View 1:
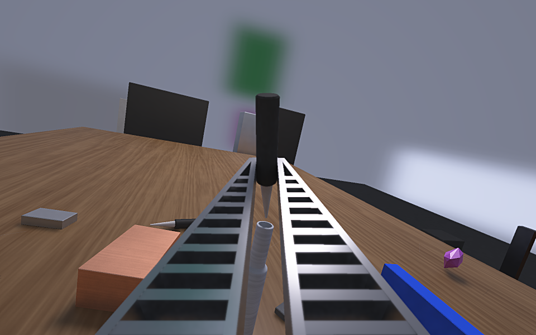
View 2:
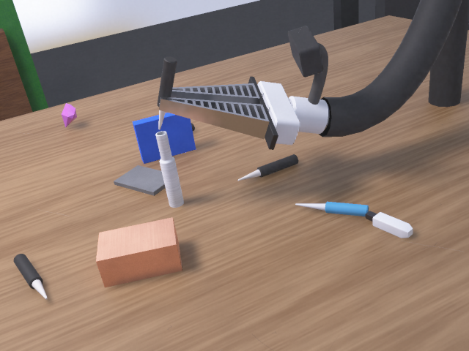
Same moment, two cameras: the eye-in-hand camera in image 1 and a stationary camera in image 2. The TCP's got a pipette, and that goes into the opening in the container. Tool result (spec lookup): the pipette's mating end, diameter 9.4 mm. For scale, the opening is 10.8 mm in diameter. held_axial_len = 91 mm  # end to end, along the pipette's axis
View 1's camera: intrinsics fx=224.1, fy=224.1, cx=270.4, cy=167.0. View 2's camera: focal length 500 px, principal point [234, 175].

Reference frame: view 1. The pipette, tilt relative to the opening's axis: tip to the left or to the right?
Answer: right
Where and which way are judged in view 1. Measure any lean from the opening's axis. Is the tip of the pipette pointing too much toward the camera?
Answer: No
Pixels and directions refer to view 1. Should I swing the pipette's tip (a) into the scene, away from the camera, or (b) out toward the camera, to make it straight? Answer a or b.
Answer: b
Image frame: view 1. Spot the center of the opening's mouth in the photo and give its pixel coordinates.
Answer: [265, 224]
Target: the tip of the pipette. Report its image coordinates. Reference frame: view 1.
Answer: [266, 217]
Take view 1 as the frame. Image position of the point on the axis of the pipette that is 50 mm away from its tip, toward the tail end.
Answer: [266, 158]
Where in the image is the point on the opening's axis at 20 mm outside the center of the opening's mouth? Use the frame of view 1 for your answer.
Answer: [270, 200]
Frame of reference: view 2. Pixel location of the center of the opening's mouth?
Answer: [161, 133]
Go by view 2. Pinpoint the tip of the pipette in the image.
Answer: [159, 129]
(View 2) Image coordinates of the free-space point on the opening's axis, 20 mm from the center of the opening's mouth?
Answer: [157, 117]
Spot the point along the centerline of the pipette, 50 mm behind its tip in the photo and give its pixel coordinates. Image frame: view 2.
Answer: [165, 92]
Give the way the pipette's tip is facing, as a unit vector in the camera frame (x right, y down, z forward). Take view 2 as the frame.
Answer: [-0.22, 0.78, 0.59]
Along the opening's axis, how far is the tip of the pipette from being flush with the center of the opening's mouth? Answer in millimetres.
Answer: 5.6 mm
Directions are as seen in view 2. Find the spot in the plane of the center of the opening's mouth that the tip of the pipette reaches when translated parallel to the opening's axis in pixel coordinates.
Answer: [160, 133]
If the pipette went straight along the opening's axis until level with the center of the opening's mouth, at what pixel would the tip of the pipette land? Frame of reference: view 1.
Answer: [264, 224]
